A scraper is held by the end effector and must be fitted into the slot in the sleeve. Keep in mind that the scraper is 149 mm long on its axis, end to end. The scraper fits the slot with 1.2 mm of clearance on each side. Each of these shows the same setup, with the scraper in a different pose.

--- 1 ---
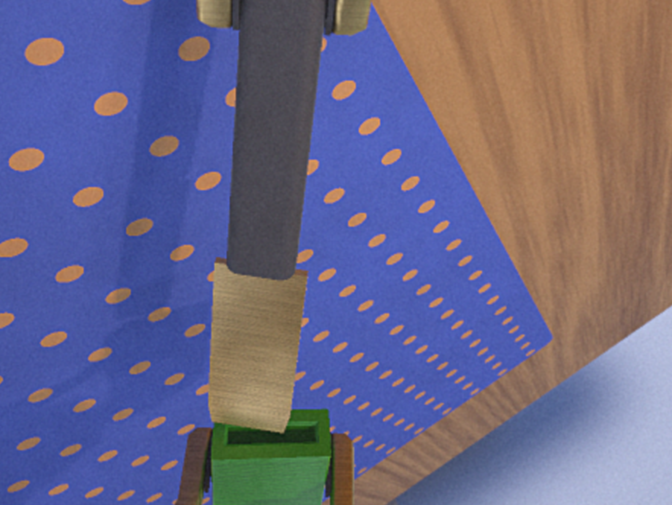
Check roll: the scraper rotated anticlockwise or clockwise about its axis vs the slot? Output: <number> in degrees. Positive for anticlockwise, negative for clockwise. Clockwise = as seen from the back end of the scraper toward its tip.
-9.5
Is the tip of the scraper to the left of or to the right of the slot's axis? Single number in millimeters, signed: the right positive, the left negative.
-7
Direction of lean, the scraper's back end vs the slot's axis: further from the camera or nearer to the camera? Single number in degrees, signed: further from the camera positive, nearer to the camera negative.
8.7

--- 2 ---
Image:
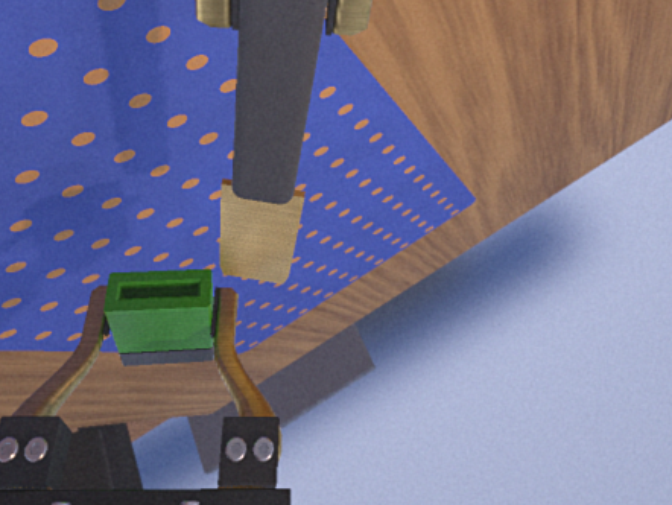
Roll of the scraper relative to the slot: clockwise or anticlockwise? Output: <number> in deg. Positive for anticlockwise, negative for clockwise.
-10.7
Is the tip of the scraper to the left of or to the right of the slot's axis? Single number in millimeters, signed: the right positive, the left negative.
30
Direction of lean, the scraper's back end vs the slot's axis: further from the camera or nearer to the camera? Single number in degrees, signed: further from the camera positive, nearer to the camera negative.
-1.7

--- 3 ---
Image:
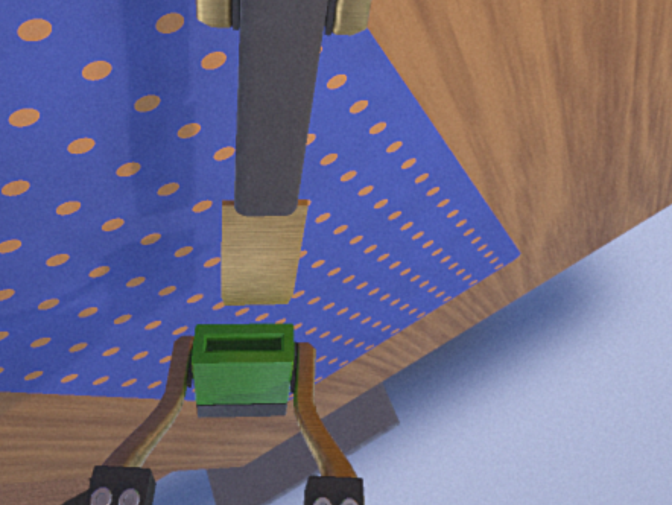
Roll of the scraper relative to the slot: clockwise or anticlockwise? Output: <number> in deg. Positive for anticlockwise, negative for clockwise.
1.7
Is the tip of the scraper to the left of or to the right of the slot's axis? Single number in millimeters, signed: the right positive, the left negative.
4
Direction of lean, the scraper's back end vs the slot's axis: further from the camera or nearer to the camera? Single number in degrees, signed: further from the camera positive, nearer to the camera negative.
-0.8

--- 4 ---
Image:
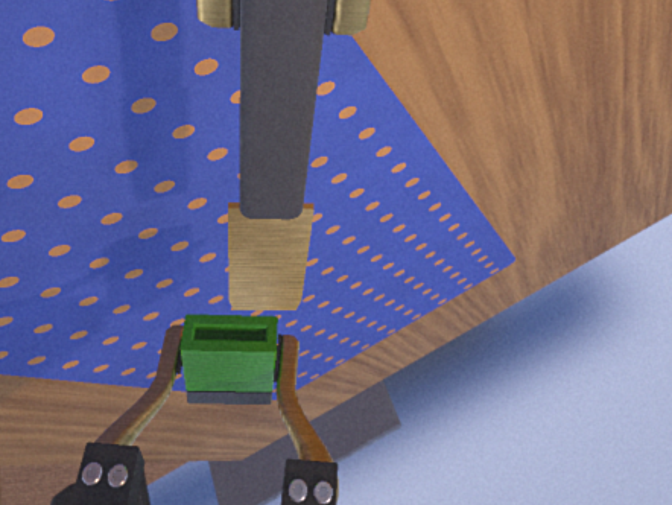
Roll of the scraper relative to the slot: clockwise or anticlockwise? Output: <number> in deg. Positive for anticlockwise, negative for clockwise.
1.6
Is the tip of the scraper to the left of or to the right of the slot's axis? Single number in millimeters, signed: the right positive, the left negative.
11
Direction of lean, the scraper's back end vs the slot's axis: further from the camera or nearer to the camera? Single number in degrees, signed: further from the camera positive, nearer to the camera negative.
0.0

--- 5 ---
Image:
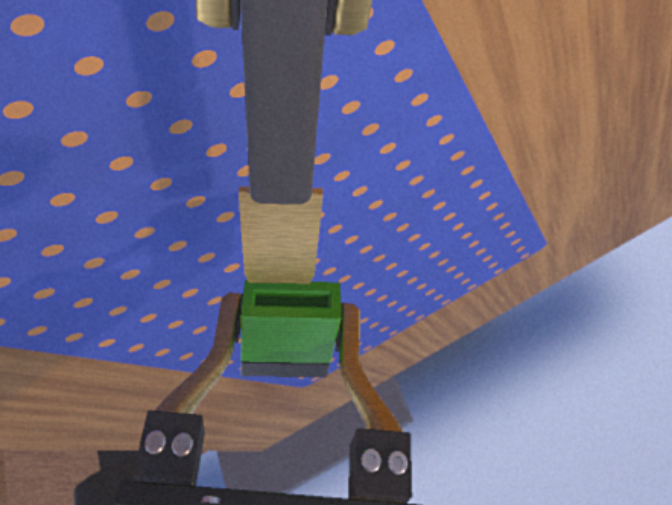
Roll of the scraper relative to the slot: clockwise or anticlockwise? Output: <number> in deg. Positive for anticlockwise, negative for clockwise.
0.0
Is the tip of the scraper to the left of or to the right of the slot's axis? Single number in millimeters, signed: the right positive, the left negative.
-5
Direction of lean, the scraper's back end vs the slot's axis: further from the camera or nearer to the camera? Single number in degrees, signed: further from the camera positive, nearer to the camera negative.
-4.1

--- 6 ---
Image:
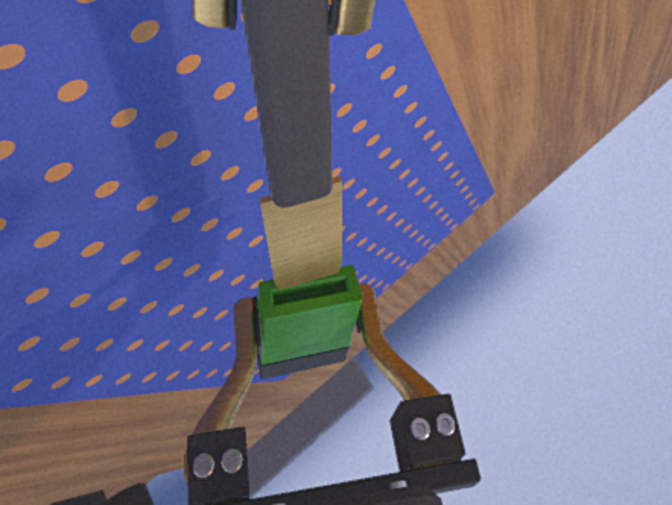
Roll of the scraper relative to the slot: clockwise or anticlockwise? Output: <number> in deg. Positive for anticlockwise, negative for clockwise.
3.4
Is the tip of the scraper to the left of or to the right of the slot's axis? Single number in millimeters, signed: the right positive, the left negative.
-1
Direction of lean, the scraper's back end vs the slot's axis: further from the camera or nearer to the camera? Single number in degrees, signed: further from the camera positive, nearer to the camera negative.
-5.1

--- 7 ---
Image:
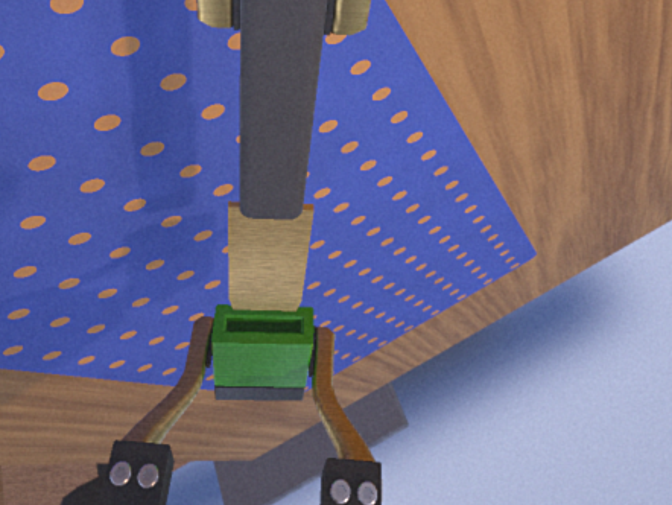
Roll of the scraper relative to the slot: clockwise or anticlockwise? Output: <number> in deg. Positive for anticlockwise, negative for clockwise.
0.0
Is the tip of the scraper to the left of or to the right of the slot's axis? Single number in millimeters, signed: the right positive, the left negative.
0
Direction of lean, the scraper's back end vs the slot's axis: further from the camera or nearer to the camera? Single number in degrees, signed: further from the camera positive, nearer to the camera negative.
0.0

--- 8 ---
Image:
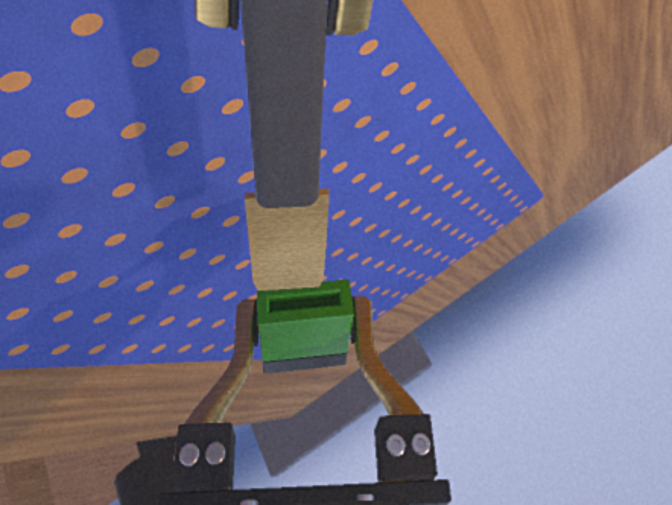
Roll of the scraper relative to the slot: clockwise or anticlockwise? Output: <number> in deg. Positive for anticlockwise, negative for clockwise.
-1.6
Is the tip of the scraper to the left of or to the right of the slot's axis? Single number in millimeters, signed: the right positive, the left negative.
-5
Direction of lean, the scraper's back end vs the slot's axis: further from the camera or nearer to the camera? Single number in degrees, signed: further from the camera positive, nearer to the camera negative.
-0.3
